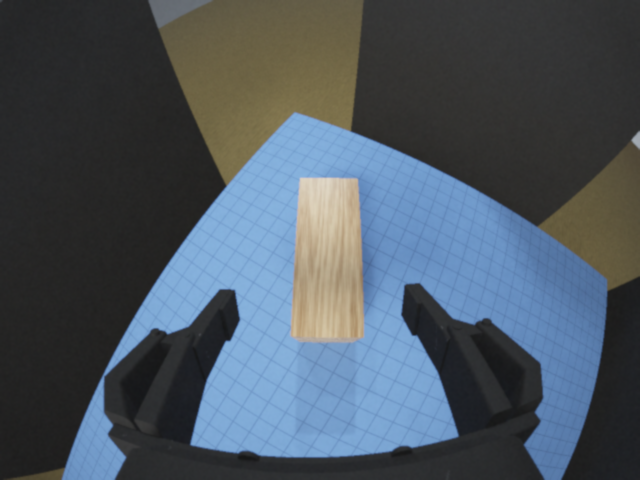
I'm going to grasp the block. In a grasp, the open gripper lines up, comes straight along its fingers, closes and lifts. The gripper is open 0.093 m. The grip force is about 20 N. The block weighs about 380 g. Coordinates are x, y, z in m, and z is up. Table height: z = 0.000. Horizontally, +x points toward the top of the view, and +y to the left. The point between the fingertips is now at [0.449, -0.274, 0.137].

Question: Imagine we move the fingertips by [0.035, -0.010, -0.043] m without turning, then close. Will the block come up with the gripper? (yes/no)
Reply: no
